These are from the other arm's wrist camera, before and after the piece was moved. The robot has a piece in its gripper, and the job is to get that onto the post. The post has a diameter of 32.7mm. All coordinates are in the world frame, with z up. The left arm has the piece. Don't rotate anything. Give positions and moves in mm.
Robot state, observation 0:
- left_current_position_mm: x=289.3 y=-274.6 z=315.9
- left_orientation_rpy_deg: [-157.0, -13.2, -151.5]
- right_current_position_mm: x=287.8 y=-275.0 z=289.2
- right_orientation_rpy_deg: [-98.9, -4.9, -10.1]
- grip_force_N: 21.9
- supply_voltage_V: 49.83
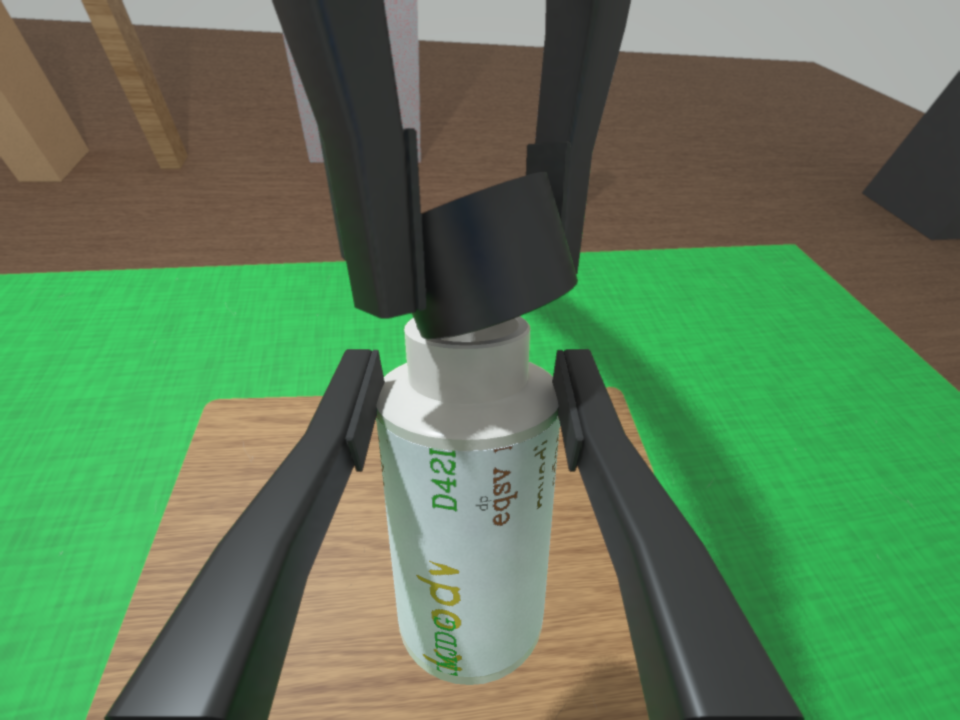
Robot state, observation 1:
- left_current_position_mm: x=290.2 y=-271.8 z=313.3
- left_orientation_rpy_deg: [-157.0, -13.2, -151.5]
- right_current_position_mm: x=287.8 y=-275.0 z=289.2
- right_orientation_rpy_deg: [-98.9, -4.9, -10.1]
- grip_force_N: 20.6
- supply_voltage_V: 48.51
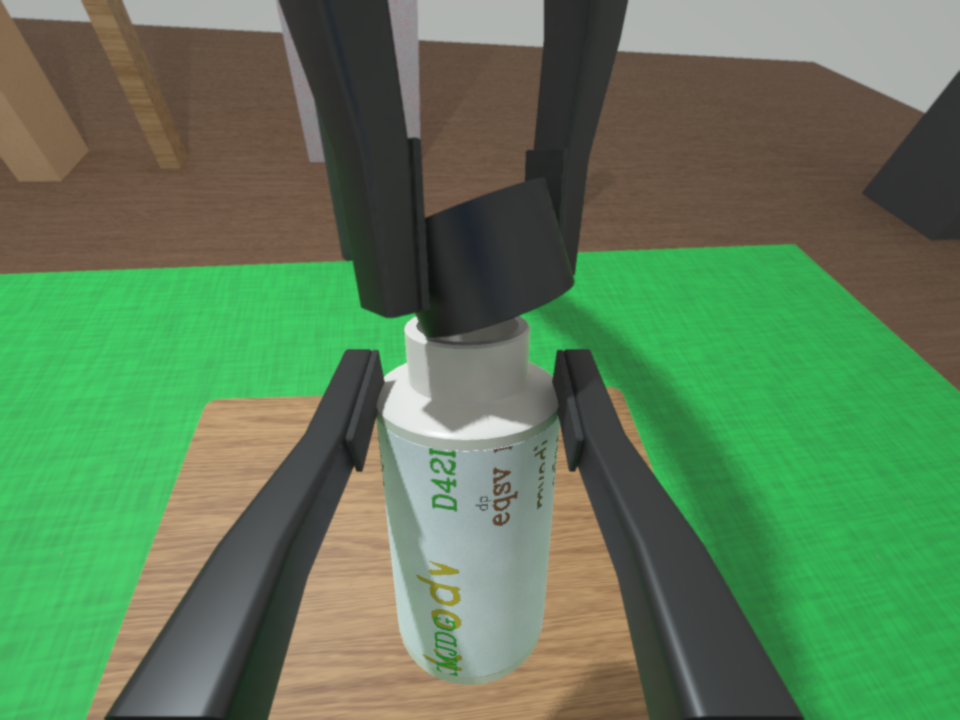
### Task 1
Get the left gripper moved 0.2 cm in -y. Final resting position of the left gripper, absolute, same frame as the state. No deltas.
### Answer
x=290.2 y=-273.8 z=313.3
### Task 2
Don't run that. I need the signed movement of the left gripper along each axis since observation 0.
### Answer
x=0.9 y=2.8 z=-2.6
